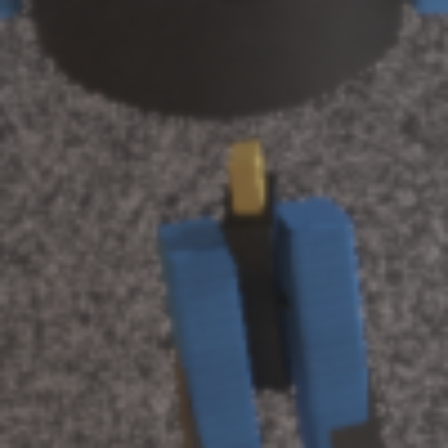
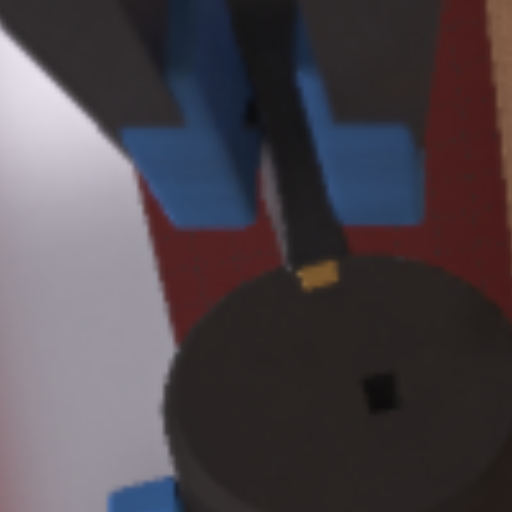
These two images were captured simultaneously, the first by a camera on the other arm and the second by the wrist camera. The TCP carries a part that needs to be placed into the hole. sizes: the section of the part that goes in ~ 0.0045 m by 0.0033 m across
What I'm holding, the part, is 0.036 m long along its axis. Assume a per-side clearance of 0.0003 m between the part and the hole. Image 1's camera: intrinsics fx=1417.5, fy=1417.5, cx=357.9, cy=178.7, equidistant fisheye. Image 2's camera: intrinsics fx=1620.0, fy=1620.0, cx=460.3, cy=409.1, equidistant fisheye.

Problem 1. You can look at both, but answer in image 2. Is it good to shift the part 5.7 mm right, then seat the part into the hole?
Not yet. Swing the part's rear end 3° right and 6° to the far side, pivoting on its tip. Turn it 2° clockwise, as seen from its rear end. Then make that move, and slide it straight in.
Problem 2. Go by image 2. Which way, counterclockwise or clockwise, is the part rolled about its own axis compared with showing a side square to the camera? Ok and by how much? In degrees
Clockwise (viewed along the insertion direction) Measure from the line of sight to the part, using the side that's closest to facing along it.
Unclear from this view: somewhere between 12° clockwise and 24° counterclockwise. I'd look again from closer, or from another side.
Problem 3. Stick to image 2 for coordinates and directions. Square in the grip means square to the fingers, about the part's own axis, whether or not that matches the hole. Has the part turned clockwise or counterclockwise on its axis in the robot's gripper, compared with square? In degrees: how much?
Hard to tell from this view: probably between 8° counterclockwise and 45° counterclockwise. A closer look or another angle would help.
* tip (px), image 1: (244, 153)
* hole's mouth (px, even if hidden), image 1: (187, 22)
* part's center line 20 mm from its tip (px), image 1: (258, 276)
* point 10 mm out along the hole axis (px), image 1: (192, 92)
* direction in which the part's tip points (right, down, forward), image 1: [-0.04, -0.78, -0.62]
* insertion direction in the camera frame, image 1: [0.02, -0.72, -0.69]
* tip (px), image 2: (315, 268)
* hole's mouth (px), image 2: (382, 392)
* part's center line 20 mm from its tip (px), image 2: (289, 136)
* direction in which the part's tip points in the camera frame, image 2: [0.04, 0.51, 0.86]
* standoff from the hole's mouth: 20.5 mm
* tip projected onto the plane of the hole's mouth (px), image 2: (330, 395)
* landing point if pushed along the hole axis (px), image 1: (238, 16)
